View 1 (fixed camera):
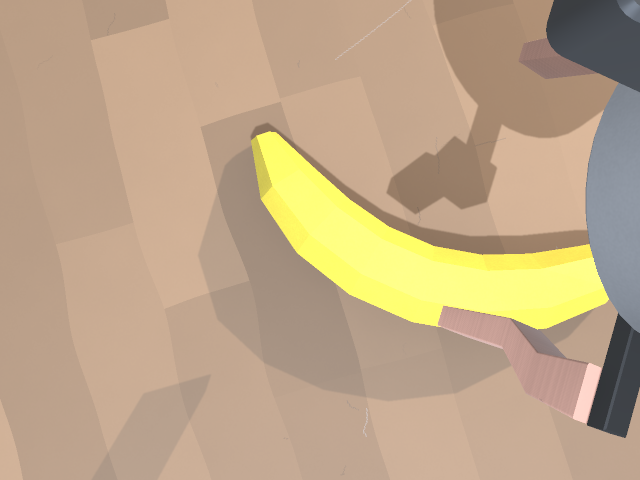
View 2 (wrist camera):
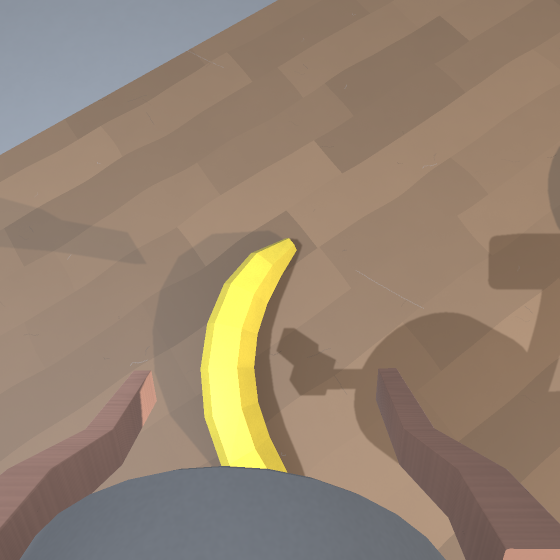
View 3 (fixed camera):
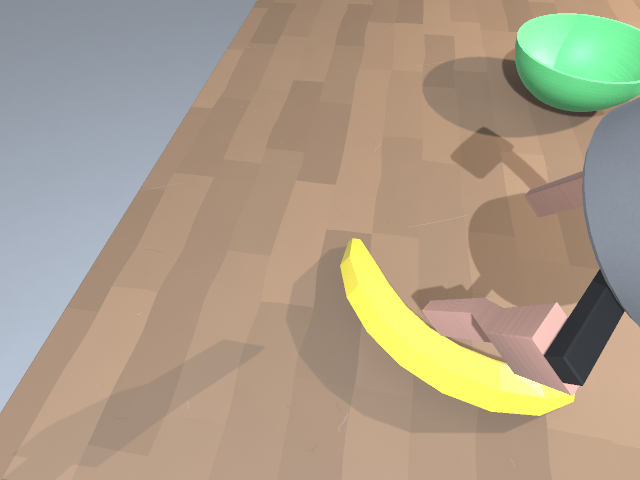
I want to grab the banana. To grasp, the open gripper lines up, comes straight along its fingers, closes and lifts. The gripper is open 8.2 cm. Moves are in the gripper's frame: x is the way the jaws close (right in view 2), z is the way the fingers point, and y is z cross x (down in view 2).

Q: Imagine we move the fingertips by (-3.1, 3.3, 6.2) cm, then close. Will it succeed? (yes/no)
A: yes
